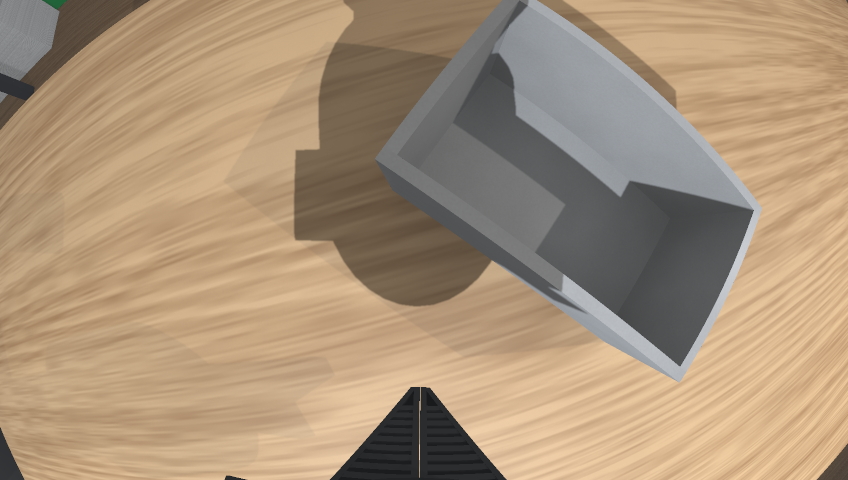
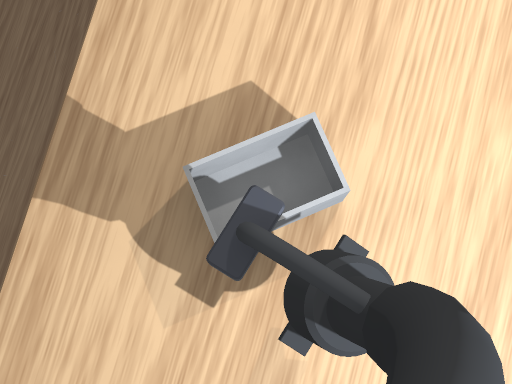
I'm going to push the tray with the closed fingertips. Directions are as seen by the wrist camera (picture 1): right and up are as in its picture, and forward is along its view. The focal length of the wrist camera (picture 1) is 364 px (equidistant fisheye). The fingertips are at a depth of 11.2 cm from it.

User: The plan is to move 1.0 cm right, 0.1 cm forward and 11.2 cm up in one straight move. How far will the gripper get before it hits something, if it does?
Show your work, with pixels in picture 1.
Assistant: Path of the gripper's tip: (420, 395) to (450, 59)
Height above the table: 3.3 cm to 3.3 cm
After 5.3 cm, a finger hits the tray at (491, 239).
Answer: About 5.3 cm

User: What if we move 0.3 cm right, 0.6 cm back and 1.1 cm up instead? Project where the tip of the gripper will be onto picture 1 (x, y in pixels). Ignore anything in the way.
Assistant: (428, 371)

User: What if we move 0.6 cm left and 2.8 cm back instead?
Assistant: (397, 438)

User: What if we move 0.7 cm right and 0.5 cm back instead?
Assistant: (443, 402)

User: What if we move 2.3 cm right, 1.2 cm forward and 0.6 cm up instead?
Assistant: (484, 364)
